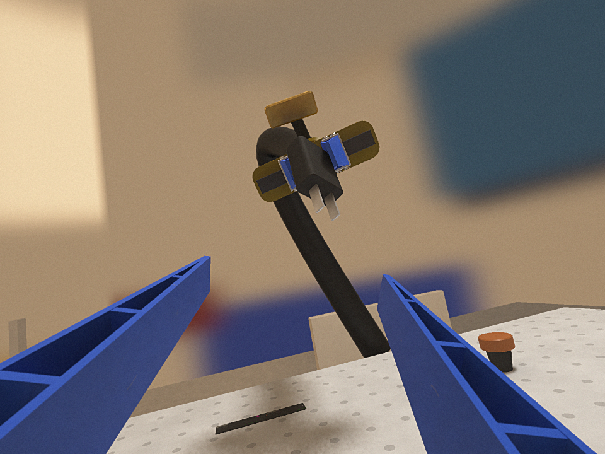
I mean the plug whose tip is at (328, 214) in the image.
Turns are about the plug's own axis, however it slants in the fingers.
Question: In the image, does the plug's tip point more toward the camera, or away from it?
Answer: toward
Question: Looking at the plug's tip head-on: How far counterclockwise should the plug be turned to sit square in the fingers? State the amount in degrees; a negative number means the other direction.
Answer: -28
